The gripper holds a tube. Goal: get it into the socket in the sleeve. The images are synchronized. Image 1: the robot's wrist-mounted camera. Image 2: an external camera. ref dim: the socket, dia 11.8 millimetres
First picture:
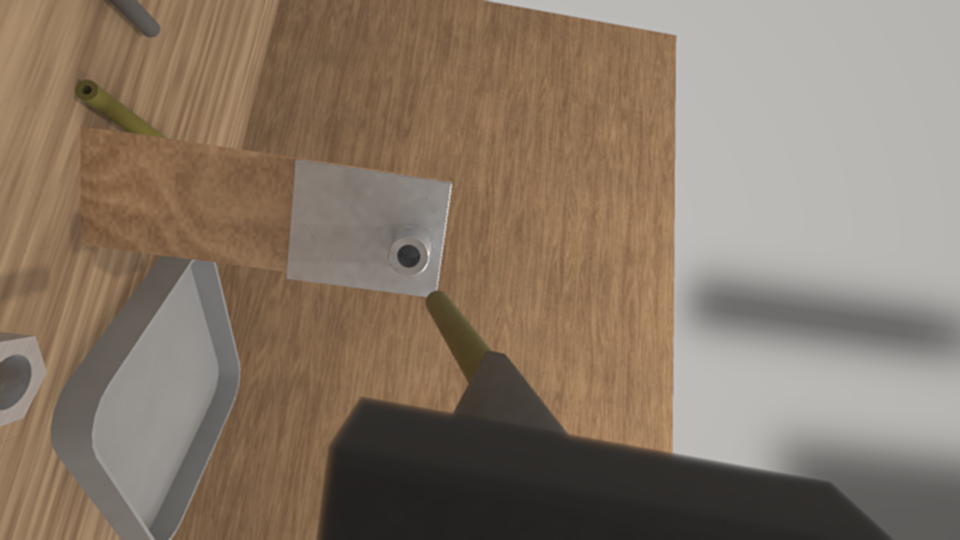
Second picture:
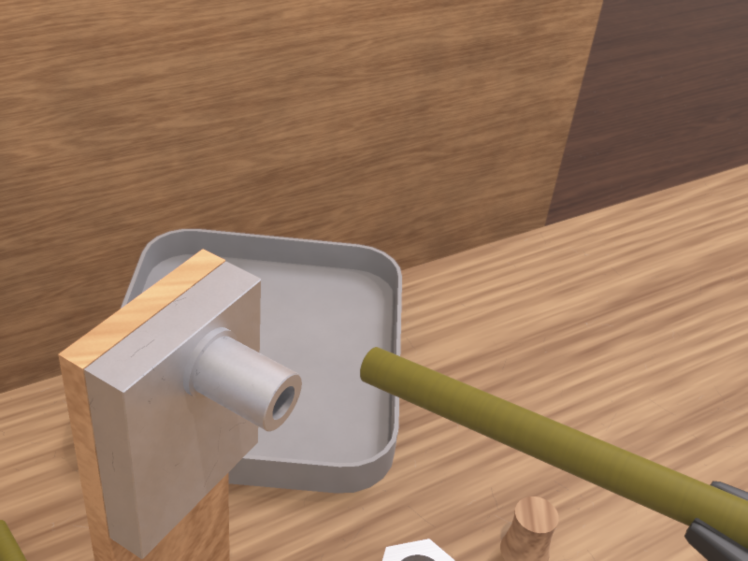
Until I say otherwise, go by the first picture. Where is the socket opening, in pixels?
[408, 256]
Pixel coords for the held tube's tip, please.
[437, 302]
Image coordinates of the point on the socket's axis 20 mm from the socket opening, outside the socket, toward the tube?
[405, 264]
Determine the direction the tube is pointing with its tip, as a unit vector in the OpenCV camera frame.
[-0.22, -0.17, 0.96]
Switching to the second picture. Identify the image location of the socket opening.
[283, 402]
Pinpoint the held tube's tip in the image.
[371, 364]
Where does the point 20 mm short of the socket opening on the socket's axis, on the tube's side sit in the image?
[336, 431]
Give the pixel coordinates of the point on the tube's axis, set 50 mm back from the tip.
[515, 426]
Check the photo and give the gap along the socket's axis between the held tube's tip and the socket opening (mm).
20.9 mm
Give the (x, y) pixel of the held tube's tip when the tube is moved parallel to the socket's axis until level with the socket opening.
[315, 336]
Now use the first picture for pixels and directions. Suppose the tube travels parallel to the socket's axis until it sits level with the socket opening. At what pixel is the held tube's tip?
[438, 291]
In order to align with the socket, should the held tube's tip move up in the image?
yes
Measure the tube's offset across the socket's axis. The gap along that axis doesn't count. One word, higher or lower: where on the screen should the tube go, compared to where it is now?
higher
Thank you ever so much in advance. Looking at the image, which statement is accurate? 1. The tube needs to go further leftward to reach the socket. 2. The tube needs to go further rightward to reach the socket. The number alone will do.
1
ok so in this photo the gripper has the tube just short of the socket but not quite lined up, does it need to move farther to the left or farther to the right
farther to the left
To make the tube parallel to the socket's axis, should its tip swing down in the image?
no
